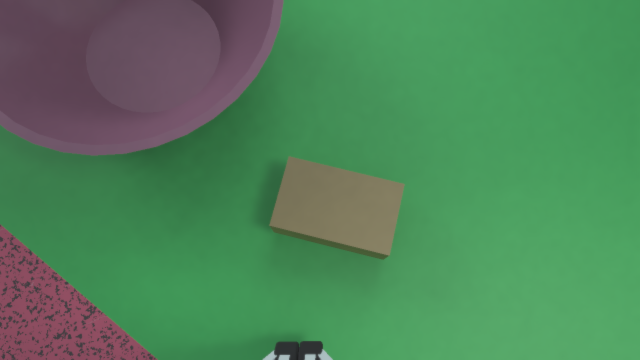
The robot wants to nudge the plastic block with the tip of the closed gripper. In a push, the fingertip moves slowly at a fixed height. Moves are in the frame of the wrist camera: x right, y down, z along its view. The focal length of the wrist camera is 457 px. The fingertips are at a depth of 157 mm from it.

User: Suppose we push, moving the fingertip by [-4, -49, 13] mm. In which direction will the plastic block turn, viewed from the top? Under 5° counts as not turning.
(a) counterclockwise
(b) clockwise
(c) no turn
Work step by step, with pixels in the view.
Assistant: The push goes from [299, 357] to [291, 211].
In the view, it goes mostly up.
The center of mass is at [336, 209].
The push's line passes left of the center of mass.
Pushing up, left of the center of mass, turns it clockwise.
Answer: b

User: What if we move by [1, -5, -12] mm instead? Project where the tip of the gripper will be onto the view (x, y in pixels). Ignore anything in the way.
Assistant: [302, 356]
